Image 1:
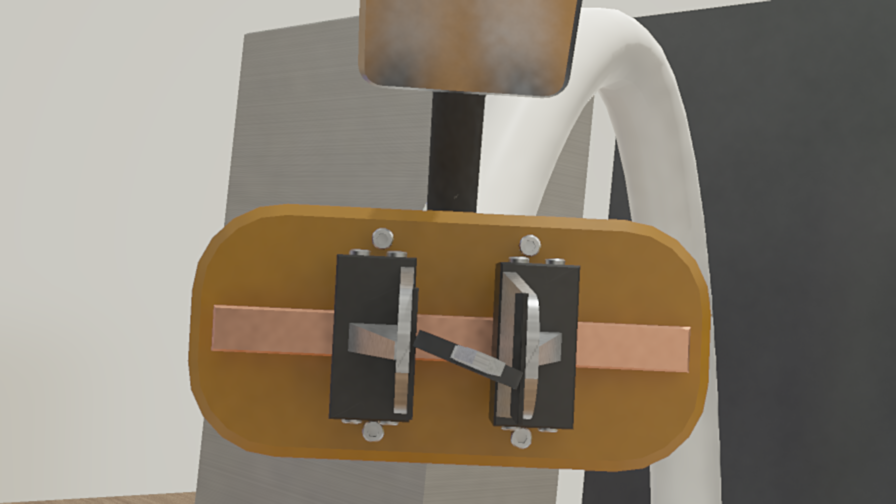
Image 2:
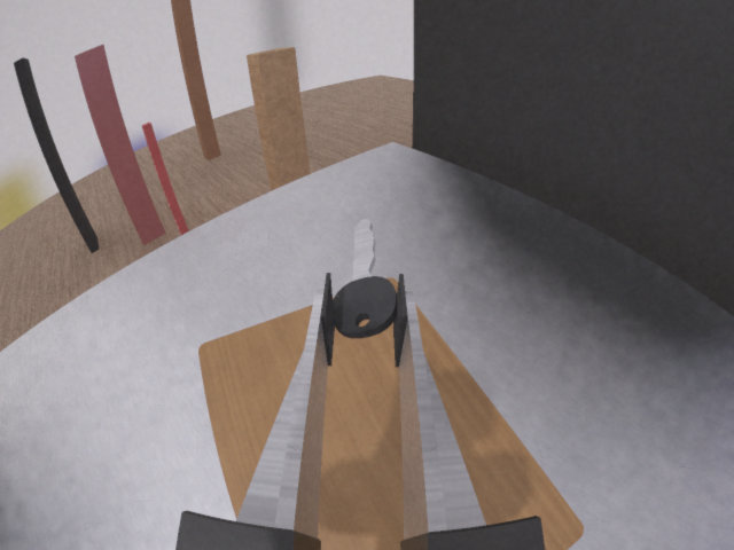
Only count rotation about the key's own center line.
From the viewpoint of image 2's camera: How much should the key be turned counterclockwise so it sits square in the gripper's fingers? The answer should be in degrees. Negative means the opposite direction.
-20
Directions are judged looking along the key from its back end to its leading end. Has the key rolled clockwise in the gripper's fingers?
no
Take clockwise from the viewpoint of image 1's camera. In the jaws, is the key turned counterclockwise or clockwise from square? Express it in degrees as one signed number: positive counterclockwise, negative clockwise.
-20
